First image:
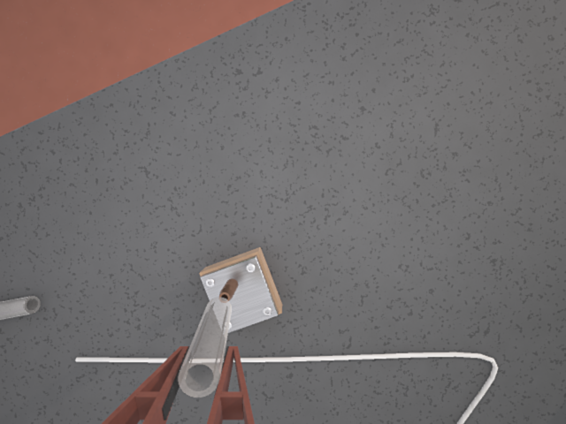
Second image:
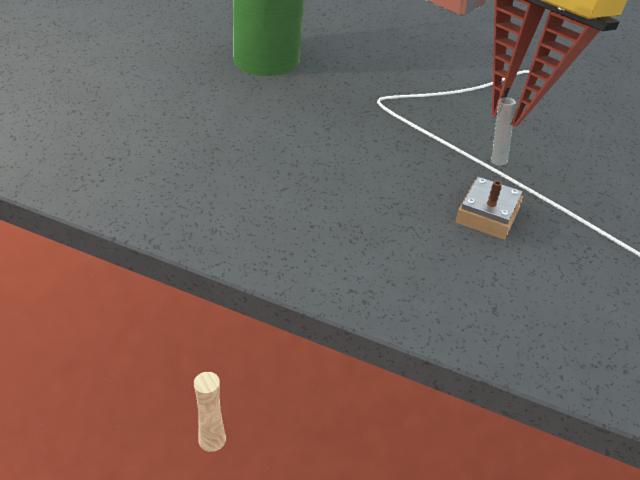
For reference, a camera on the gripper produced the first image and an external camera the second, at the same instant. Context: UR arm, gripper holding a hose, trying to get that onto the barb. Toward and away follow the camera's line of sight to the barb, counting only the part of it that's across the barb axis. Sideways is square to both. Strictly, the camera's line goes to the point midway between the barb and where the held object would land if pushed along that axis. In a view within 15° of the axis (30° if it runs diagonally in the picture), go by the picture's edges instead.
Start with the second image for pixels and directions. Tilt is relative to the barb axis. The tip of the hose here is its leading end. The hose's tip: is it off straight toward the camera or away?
Toward, by 2°.
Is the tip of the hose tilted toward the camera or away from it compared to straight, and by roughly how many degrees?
Toward the camera, 2°
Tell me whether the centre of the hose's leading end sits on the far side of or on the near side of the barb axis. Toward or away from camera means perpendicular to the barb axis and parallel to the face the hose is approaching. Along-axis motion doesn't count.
near side
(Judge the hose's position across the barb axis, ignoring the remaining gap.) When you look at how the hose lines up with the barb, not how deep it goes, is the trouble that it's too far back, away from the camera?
No
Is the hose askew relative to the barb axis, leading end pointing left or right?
right
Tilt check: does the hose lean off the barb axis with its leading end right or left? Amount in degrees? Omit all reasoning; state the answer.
7° right
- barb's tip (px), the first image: (224, 297)
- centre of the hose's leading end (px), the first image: (219, 309)
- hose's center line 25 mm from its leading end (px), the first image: (211, 335)
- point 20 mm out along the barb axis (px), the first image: (215, 313)
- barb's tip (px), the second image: (497, 183)
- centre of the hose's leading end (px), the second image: (499, 161)
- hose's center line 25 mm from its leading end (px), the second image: (503, 132)
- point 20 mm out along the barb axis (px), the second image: (503, 162)
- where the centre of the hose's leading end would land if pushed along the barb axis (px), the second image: (493, 183)
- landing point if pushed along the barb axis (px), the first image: (228, 292)
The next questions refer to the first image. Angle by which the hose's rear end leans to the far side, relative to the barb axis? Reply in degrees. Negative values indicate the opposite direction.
-5
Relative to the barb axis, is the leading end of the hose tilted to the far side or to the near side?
far side
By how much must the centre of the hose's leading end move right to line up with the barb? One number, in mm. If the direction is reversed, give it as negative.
-0.6
